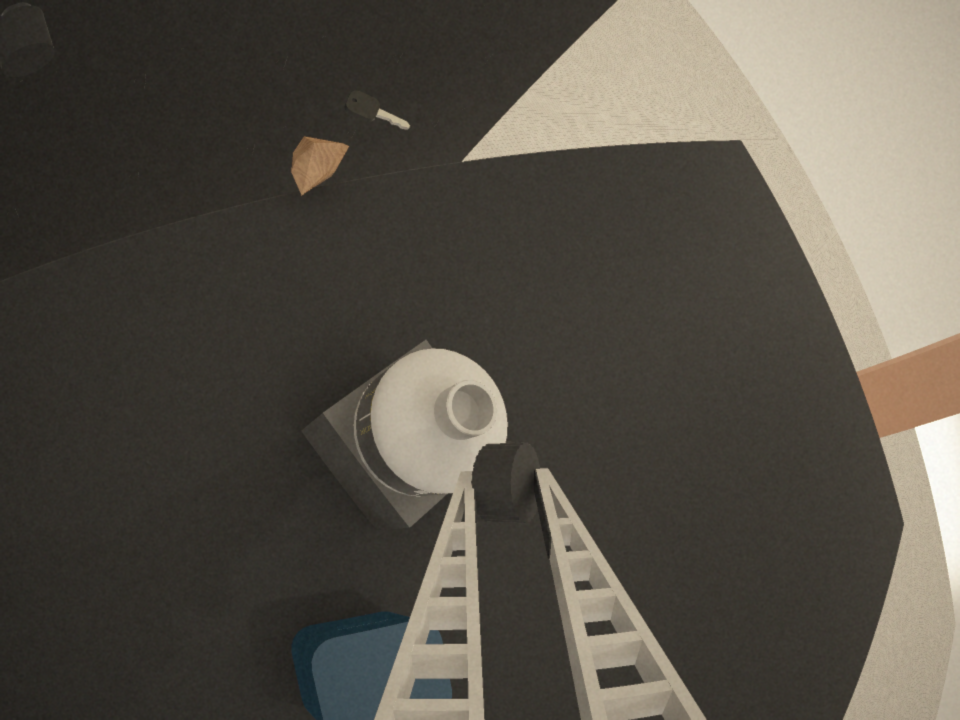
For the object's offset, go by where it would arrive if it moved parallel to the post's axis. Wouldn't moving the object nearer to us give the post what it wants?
No
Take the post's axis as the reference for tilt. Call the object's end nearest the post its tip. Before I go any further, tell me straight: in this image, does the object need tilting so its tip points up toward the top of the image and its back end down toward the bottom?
No
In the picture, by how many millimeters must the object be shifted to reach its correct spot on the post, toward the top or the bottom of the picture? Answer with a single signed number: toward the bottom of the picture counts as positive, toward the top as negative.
-27.7 mm
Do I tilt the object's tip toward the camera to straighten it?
No.
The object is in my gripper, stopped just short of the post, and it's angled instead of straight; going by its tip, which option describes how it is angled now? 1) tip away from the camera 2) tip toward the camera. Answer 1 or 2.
2
